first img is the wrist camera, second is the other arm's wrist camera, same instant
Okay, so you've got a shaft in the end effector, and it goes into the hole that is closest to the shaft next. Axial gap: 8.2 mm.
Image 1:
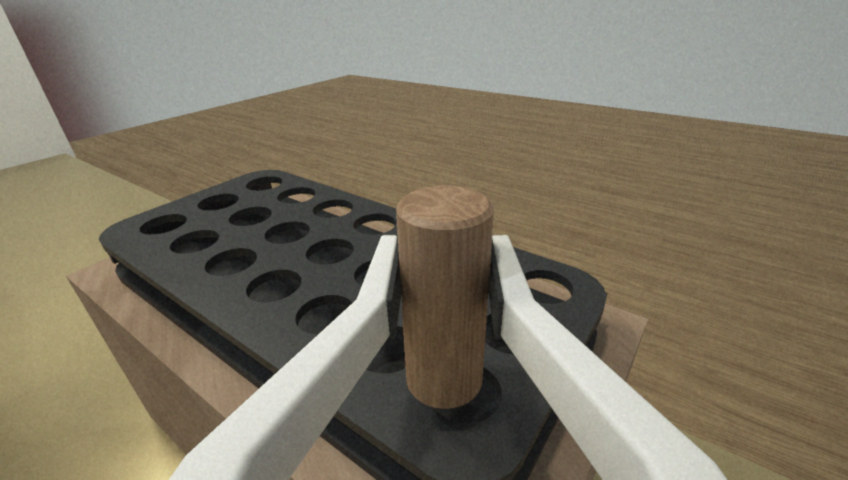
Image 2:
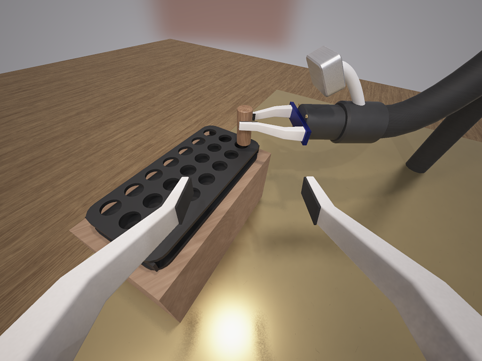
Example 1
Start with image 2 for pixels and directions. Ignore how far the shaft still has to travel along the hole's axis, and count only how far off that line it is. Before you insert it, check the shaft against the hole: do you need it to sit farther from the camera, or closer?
Farther
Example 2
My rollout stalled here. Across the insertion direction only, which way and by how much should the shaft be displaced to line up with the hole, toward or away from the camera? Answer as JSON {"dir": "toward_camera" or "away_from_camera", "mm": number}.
{"dir": "away_from_camera", "mm": 5.9}
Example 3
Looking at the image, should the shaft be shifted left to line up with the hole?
Yes
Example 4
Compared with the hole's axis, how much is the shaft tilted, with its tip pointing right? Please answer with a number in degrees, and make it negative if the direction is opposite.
2
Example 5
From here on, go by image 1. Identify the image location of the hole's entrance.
(465,390)
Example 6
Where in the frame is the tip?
(444,379)
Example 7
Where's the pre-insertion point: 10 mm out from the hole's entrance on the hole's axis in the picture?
(466,367)
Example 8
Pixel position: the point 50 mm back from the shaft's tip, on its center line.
(444,222)
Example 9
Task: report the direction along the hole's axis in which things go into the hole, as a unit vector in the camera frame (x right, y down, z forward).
[0.02, 0.85, 0.53]
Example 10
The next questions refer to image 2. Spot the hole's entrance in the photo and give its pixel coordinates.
(241,144)
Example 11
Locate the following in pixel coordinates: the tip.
(243,142)
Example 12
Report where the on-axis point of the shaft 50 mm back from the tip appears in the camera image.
(244,111)
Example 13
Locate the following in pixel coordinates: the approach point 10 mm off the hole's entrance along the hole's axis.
(241,139)
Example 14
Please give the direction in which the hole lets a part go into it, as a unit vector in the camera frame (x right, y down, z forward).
[-0.06, 0.70, 0.71]
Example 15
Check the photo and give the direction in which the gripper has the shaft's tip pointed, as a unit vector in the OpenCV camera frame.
[-0.02, 0.70, 0.71]
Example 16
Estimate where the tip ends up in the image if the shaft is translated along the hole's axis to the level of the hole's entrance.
(243,146)
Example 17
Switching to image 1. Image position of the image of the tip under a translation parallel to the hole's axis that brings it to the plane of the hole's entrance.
(444,398)
